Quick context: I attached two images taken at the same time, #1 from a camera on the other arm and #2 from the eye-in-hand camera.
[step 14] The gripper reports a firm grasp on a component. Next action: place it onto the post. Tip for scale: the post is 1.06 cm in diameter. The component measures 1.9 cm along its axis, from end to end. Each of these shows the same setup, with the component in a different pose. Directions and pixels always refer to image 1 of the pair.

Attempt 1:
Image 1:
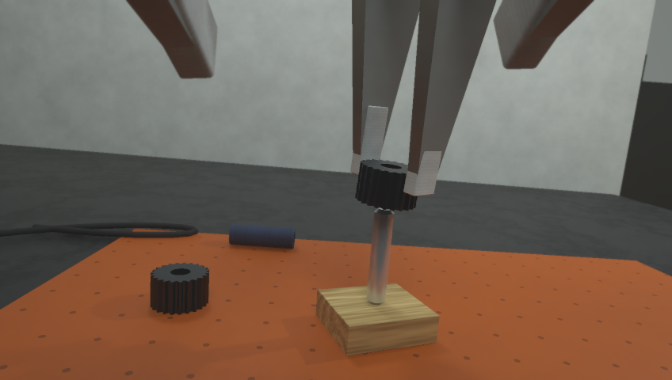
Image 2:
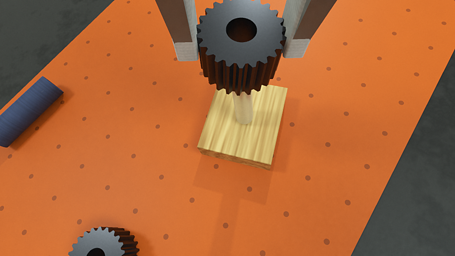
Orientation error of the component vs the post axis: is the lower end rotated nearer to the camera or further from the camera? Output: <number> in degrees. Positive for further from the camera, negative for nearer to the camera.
5
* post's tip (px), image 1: (384, 208)
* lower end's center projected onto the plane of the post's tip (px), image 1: (384, 208)

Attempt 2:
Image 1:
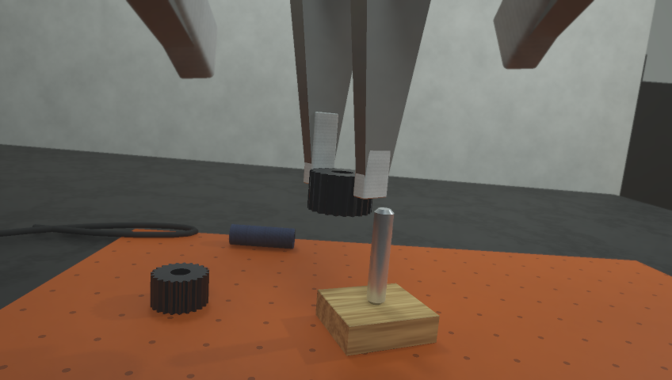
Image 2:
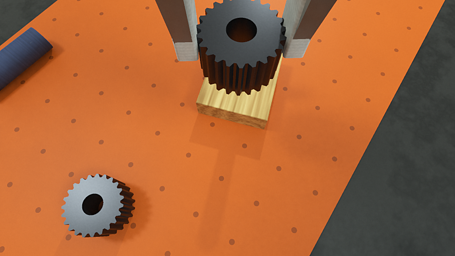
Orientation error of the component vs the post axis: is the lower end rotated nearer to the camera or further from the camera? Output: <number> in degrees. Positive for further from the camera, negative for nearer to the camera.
0
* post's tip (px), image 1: (384, 208)
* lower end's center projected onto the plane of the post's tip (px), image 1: (339, 209)
